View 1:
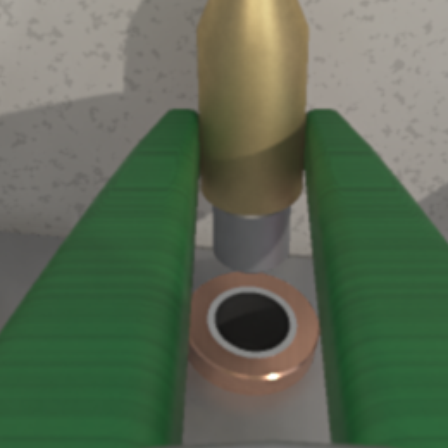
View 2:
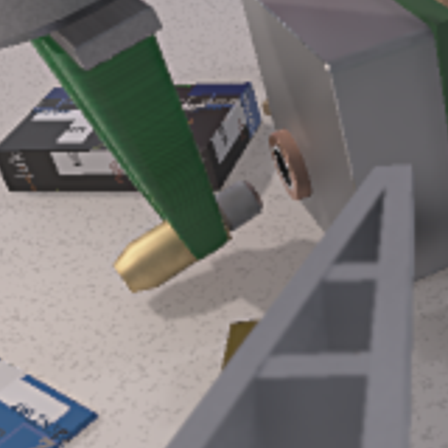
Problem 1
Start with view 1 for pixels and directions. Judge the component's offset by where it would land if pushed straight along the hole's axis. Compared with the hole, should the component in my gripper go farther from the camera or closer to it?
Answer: It should go closer to the camera.

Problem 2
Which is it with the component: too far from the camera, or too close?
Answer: Too far from the camera, 3.9 mm.

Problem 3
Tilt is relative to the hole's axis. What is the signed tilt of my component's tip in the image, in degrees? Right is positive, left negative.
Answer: 8°

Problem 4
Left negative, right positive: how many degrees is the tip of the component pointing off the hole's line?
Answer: 8°

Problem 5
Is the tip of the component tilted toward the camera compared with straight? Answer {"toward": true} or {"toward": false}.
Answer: {"toward": true}

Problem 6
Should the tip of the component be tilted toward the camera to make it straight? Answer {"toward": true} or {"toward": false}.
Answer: {"toward": false}

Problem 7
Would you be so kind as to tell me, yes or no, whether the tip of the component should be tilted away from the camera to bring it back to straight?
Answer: Yes

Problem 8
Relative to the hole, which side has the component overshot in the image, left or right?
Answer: Left
